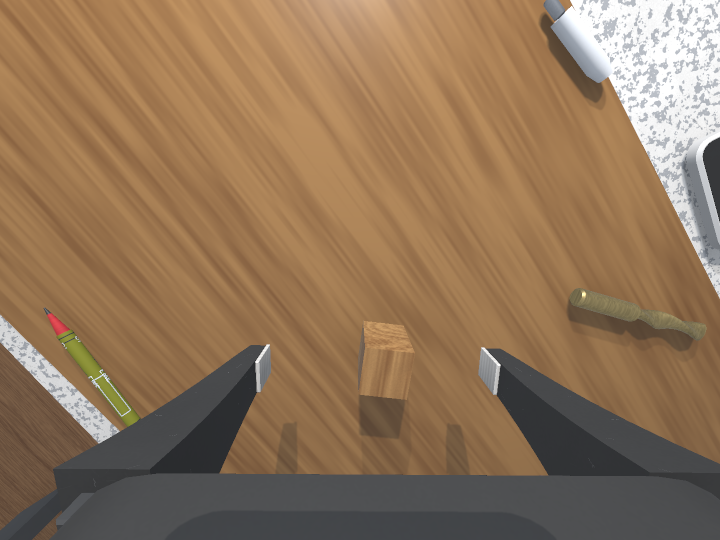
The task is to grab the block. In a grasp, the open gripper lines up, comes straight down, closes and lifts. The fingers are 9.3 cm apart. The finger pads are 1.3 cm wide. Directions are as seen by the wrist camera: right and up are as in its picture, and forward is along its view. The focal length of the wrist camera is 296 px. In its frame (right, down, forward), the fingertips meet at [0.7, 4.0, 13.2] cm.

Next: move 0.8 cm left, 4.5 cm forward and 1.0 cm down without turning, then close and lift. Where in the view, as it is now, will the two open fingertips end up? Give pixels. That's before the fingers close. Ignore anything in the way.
[279, 352] and [435, 354]

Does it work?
Yes.
